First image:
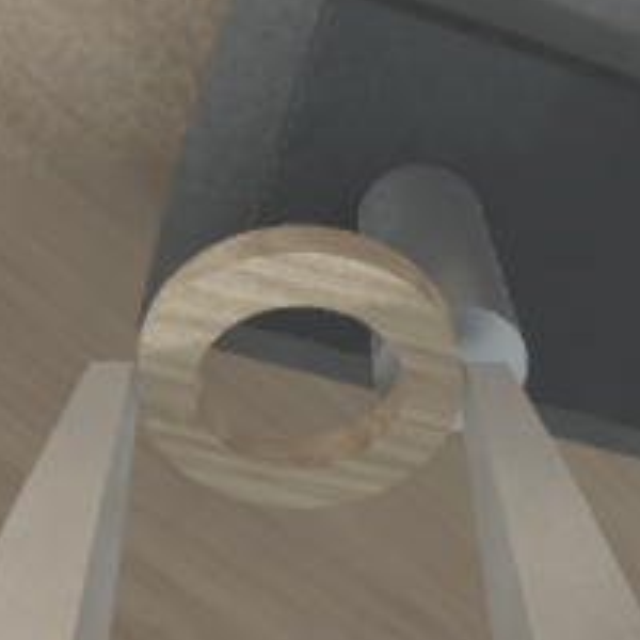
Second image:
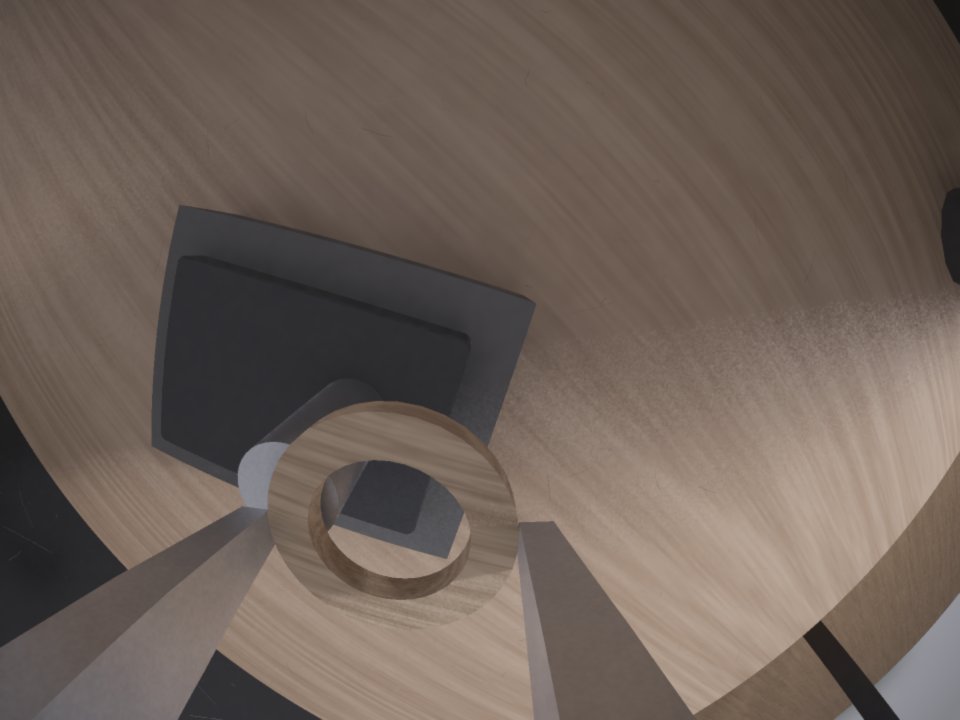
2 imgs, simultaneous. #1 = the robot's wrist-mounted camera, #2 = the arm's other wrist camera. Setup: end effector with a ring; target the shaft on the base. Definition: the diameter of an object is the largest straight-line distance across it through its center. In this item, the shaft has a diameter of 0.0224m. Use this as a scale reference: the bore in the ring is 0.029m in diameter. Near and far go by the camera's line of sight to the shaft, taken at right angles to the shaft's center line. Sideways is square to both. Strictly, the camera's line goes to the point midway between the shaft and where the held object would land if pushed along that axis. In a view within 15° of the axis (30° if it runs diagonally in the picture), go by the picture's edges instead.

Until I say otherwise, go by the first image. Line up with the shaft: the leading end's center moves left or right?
right
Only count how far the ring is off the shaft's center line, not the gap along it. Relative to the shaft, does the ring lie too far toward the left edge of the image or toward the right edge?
It lies too far toward the left edge.
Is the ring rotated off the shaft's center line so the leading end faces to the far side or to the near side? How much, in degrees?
near side, 3°
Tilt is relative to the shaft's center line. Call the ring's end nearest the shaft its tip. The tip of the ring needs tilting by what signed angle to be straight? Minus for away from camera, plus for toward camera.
-3°
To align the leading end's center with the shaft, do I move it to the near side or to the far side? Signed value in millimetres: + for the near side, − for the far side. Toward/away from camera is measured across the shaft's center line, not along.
-5.6
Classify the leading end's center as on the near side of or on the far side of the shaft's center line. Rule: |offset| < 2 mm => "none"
near side
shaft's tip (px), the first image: (451, 370)
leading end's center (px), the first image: (299, 361)
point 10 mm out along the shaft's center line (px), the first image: (460, 411)
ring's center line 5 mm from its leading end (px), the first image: (299, 383)
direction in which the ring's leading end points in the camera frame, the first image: [0.00, -0.62, 0.79]
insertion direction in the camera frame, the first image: [0.00, -0.57, 0.82]
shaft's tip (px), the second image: (285, 493)
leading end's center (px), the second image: (393, 517)
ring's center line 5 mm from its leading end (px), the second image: (388, 531)
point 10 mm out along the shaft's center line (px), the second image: (264, 520)
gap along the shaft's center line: 1.5 mm
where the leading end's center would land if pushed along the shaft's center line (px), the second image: (395, 513)
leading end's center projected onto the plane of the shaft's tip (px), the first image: (298, 355)
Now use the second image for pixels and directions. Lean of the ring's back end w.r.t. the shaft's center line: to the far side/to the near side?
near side
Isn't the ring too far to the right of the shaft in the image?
Yes
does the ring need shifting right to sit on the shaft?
no
